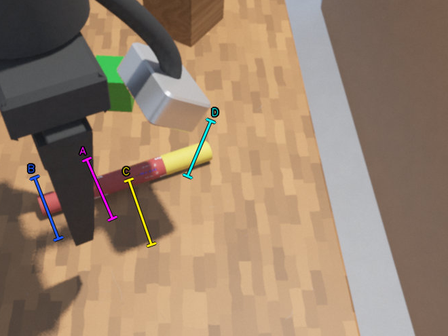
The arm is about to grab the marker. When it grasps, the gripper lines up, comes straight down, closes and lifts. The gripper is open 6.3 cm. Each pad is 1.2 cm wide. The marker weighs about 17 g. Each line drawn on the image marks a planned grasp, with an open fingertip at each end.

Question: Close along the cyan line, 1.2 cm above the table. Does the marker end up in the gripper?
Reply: No
